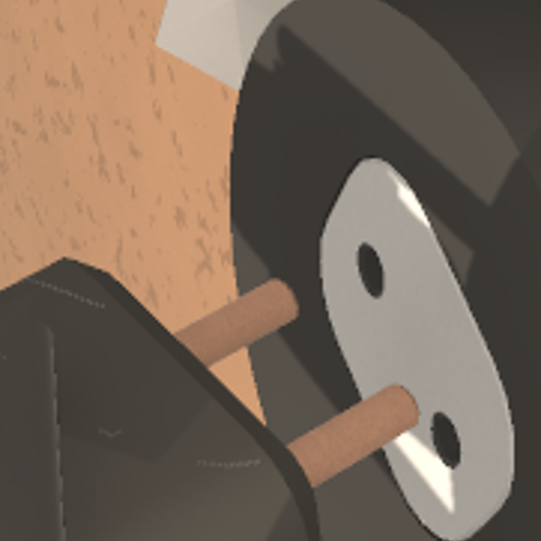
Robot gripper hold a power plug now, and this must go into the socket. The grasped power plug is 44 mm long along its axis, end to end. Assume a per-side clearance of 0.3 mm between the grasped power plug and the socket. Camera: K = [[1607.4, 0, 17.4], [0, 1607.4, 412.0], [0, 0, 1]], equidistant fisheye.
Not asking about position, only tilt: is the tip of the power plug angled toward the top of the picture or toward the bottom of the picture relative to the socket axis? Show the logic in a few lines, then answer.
Tip at (345, 347)
20 mm back along its center line: (166, 449)
If it were straight, that would be at (147, 401)
The difference has a component of 50.8 px toward the bottom of the picture
At about 11.16 px/mm, that's 50.8 / 11.16 = 4.6 mm
Its back end leans asin(4.6 / 20) = 13° that way, so its tip points toward the top of the picture
=> Up
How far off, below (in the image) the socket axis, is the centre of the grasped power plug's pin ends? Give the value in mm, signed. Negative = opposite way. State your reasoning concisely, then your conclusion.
Tip at (345, 347), socket at (408, 353)
Gap along the axis ≈ 8.3 mm
Pushed straight in, it lands at (422, 326)
Its miss has a component of 22.7 px toward the top of the picture
Scale that way ≈ 10.38 px/mm
Offset = 22.7 / 10.38 = 2.2 mm
=> -2.2
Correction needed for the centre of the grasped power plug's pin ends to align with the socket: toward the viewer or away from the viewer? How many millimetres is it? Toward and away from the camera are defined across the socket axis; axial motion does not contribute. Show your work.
Tip at (345, 347), socket at (408, 353)
Gap along the axis ≈ 8.3 mm
Pushed straight in, it lands at (422, 326)
Its miss has a component of 21.8 px toward the viewer
Scale that way ≈ 4.45 px/mm
Offset = 21.8 / 4.45 = 4.9 mm
=> Away, 4.9 mm
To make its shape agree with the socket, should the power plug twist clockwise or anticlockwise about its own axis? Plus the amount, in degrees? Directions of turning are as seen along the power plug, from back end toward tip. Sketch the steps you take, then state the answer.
Across its tip, its midline runs from (276, 286) to (422, 415)
Matched to the socket, that would run from (277, 250) to (416, 448)
So it's rolled about 28° anticlockwise
=> Clockwise, 28°
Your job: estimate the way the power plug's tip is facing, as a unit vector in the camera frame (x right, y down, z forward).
[0.86, -0.47, 0.19]
